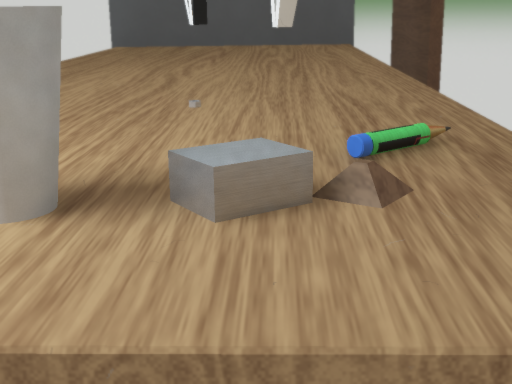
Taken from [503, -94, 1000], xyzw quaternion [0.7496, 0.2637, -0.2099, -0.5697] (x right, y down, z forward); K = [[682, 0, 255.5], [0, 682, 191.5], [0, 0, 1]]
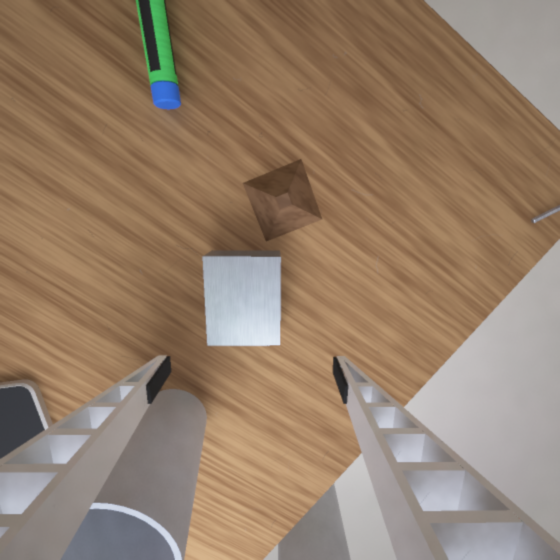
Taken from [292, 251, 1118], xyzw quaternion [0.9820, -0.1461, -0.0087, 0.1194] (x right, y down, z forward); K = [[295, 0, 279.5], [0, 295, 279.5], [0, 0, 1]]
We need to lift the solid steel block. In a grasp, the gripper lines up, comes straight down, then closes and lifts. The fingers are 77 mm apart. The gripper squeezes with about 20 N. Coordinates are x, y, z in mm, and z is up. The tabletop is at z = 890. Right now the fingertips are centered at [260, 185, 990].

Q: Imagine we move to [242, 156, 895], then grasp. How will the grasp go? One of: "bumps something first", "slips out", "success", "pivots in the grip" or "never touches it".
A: never touches it
